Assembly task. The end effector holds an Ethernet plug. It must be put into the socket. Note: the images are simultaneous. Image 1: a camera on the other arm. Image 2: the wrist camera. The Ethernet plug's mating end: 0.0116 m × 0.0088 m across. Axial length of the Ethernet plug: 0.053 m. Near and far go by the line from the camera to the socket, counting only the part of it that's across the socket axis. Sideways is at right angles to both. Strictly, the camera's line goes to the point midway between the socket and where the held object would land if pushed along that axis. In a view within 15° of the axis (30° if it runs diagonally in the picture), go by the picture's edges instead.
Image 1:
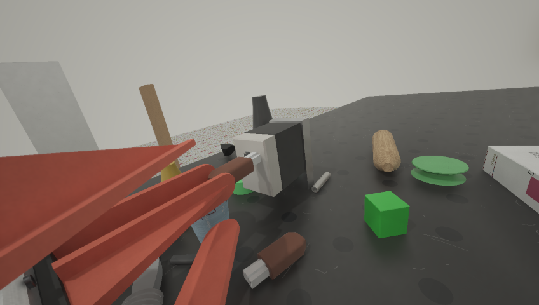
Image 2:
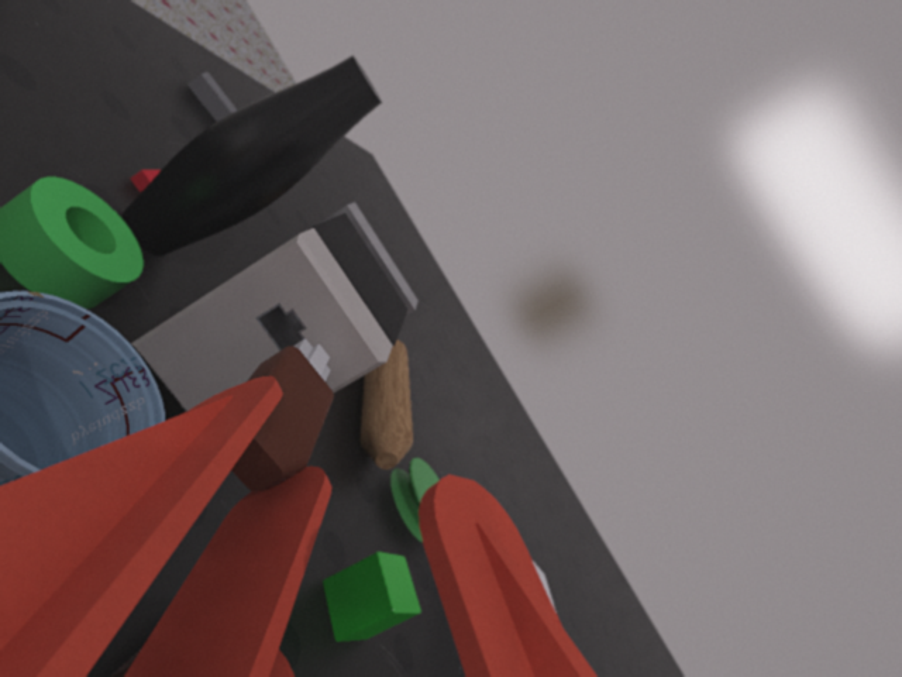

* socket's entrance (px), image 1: (248, 157)
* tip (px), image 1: (256, 157)
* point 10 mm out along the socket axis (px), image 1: (241, 161)
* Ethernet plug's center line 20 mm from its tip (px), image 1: (242, 165)
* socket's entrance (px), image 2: (281, 329)
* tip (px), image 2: (309, 360)
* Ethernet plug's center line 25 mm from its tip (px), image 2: (286, 399)
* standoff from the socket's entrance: 0.7 mm
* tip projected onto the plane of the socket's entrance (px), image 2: (309, 359)
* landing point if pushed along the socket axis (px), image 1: (256, 157)

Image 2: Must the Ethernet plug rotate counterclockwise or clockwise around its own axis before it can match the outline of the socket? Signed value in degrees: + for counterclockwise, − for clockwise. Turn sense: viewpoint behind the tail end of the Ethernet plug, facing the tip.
-1

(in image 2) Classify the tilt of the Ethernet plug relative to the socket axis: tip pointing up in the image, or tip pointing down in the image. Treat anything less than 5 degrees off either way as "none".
none

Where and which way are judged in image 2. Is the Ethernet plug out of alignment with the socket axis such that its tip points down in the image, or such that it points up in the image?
up

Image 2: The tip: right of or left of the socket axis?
right

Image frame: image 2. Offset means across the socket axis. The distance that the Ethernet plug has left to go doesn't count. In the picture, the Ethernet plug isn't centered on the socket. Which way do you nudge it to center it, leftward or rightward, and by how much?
Leftward, 7.3 mm

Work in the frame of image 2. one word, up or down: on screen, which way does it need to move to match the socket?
up

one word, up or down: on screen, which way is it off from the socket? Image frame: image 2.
down

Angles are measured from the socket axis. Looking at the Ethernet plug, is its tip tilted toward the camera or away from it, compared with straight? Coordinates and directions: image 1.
away

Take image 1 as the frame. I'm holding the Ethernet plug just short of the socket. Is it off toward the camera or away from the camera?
It's off toward the camera.

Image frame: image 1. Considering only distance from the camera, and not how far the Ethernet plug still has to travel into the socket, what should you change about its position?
Move it farther from the camera

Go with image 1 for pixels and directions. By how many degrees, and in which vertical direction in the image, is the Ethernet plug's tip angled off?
2° up

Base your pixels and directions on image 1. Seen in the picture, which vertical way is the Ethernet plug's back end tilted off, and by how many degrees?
Down, 2°
